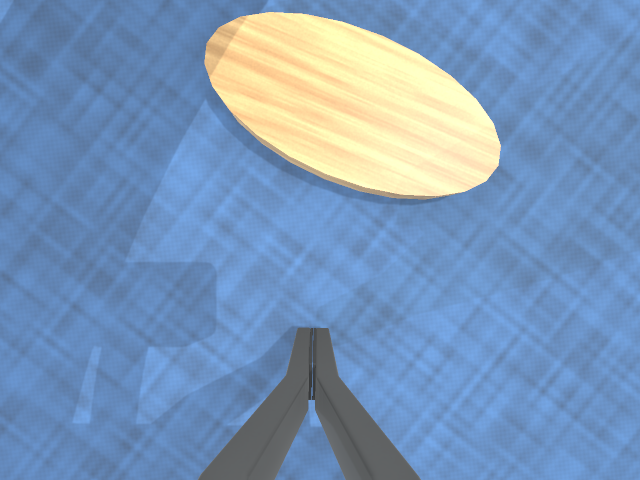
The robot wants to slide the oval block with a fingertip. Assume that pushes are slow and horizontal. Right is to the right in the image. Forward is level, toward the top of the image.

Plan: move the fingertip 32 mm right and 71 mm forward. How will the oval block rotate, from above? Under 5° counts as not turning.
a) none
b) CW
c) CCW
c
